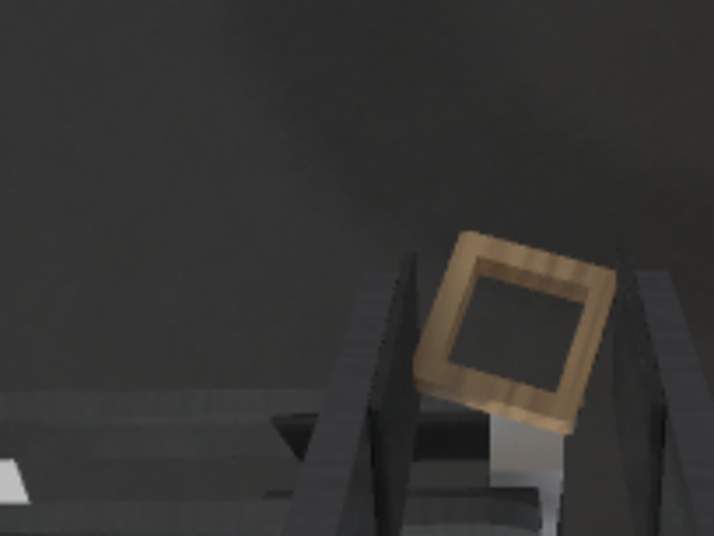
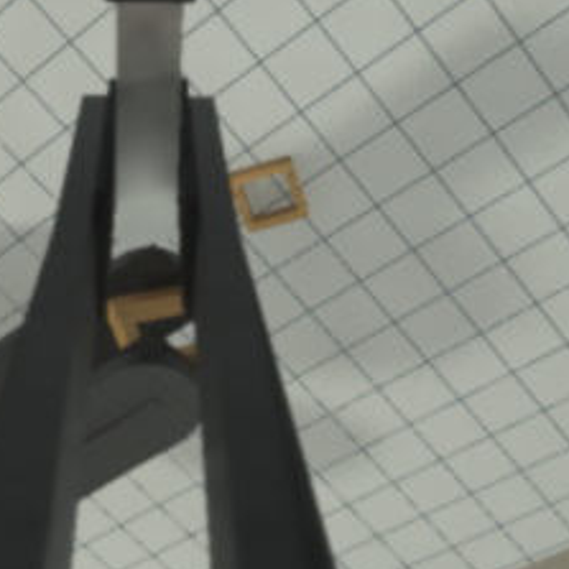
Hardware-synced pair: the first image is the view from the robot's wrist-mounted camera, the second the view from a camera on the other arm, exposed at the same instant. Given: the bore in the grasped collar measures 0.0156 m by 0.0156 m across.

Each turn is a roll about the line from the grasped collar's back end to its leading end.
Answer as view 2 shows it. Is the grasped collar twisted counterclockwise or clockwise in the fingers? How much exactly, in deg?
counterclockwise, 18°
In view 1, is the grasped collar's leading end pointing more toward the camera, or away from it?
away
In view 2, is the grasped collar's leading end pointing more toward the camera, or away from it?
toward
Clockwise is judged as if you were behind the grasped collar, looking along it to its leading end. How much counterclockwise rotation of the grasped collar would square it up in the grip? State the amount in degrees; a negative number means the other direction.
18
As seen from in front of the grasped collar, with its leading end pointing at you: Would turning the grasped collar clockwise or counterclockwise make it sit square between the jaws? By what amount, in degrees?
clockwise, 18°
